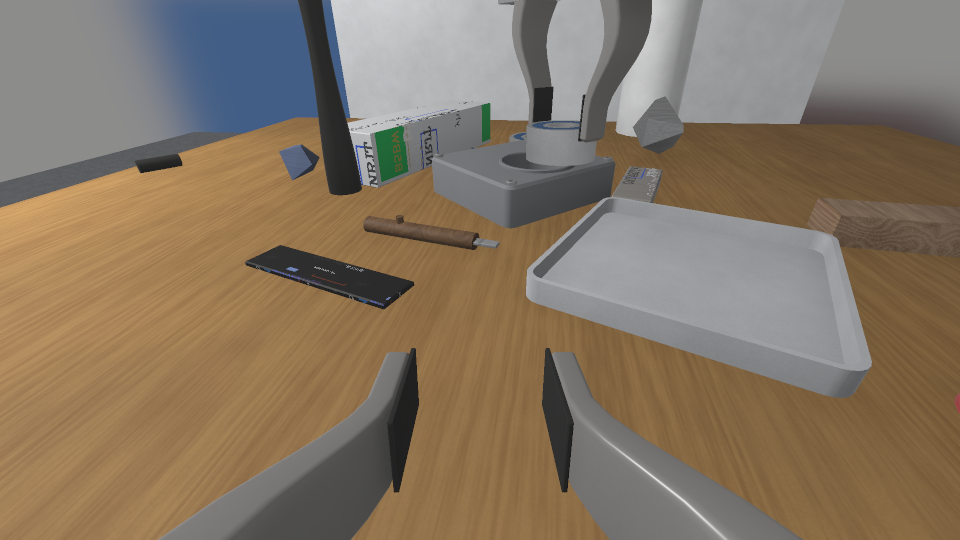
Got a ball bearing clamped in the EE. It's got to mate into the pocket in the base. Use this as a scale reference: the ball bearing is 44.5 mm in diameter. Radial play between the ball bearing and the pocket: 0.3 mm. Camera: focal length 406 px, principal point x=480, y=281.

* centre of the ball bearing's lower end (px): x=559, y=157
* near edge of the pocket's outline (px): x=535, y=169
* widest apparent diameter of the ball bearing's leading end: 69 px
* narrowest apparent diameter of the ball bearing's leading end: 15 px
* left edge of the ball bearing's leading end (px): x=526, y=157
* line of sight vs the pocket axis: 76°
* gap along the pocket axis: 1.0 mm
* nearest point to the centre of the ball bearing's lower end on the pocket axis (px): x=537, y=158
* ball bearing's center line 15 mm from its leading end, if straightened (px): x=561, y=134
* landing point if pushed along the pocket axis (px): x=559, y=159
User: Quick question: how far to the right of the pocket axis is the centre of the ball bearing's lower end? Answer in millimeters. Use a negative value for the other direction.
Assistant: 14.8
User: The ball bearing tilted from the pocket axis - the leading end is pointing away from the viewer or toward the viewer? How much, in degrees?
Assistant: toward, 2°
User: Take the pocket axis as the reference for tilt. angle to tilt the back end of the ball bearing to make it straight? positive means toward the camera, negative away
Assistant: +2°
